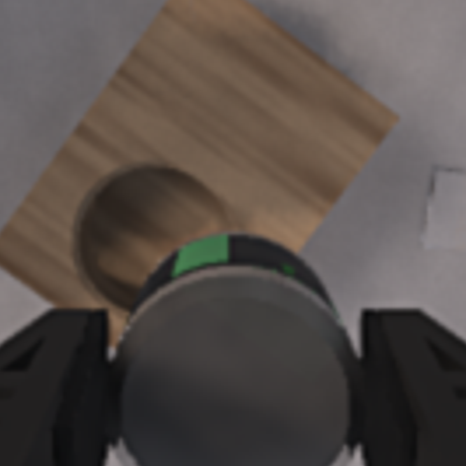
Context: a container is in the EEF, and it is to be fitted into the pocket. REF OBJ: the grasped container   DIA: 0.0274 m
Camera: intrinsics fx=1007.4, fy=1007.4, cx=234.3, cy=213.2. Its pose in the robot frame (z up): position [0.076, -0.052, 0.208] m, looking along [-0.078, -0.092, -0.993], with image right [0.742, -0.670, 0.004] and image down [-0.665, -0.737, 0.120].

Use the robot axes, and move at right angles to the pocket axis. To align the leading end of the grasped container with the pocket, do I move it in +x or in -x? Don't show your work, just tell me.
-x
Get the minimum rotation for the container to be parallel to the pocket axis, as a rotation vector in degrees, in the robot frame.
[0, 0, 0]
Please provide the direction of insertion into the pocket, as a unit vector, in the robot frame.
[0.00, 0.00, -1.00]
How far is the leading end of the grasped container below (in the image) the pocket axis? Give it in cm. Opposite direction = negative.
+0.4
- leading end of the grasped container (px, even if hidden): (233, 328)
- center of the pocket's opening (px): (155, 243)
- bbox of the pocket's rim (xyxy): [77, 166, 232, 319]
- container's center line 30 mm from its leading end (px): (234, 395)
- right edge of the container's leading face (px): (318, 328)
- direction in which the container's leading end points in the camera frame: [-0.01, -0.13, 0.99]
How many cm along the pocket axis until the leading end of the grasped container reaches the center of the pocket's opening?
Can't tell exactly from nearly end-on: probably 3.4 to 5.3 cm. A side view would settle it.
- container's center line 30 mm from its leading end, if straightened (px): (233, 394)
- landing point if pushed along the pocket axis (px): (232, 266)
